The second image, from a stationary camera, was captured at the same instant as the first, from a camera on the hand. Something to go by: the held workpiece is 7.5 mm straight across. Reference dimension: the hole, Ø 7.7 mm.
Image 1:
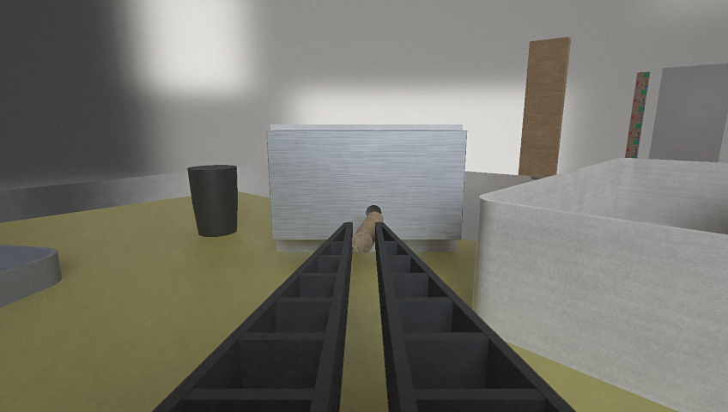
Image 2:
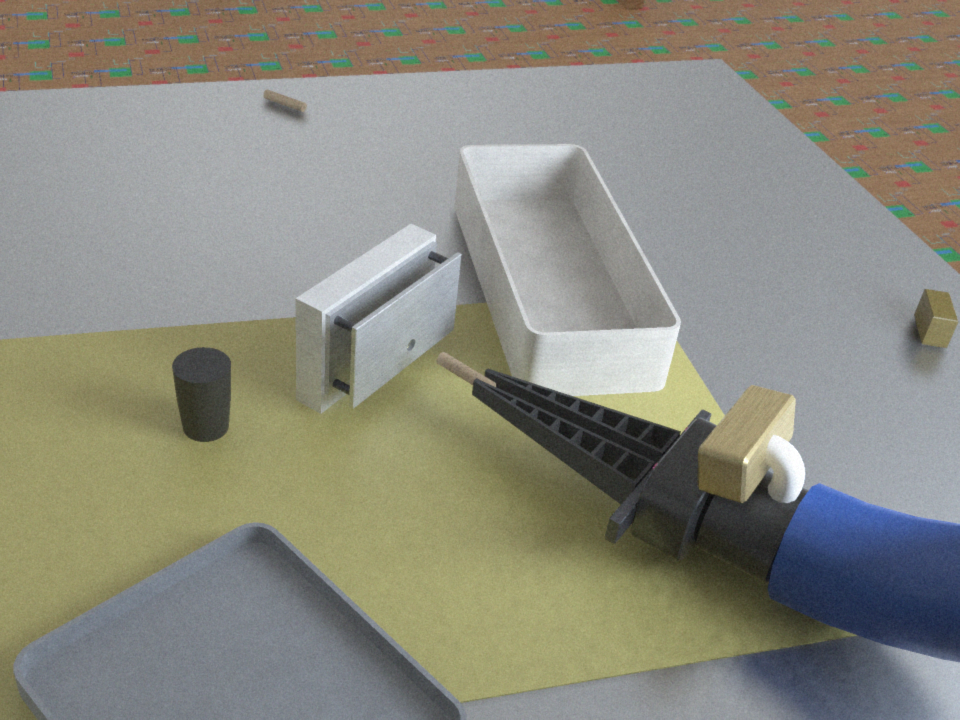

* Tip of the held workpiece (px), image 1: [374, 220]
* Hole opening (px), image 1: [373, 212]
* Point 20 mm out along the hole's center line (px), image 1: [374, 223]
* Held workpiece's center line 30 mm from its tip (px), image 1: [365, 237]
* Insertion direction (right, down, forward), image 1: [0.00, -0.21, 0.98]
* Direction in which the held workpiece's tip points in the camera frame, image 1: [0.14, -0.17, 0.97]
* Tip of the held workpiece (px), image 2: [441, 358]
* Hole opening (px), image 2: [411, 345]
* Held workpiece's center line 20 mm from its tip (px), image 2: [468, 374]
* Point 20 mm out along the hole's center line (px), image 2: [440, 359]
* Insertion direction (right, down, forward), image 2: [-0.82, -0.41, 0.39]
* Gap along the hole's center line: 21 mm
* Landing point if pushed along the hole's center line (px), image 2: [411, 342]
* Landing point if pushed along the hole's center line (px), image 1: [373, 209]
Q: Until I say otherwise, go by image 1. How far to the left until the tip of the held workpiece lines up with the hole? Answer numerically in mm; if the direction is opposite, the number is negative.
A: 0
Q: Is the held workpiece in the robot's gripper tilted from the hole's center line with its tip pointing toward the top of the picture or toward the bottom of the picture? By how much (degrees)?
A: Down, 2°
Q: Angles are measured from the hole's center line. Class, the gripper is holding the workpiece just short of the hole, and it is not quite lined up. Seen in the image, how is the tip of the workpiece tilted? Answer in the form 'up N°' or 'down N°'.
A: down 2°
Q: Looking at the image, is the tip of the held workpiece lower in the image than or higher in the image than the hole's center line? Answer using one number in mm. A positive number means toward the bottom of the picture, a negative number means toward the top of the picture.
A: -2
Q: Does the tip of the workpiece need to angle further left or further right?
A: Further left
